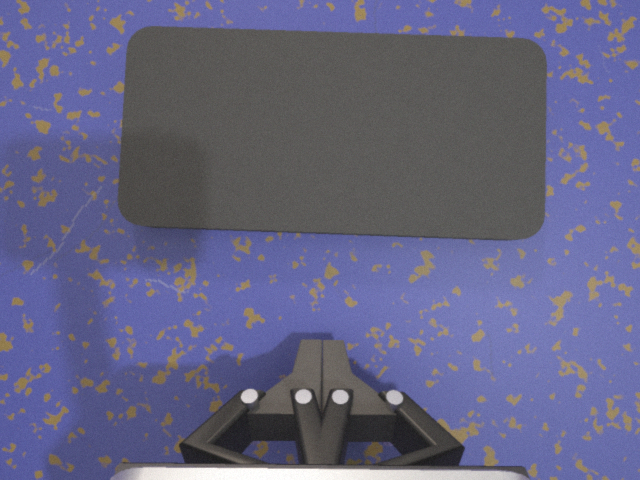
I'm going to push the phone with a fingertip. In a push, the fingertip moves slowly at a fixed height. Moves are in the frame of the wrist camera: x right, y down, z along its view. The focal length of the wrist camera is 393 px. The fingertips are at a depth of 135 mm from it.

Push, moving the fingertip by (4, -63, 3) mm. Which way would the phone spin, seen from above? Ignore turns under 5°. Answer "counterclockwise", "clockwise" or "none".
none

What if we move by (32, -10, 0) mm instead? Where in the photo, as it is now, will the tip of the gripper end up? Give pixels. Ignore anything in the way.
(415, 325)
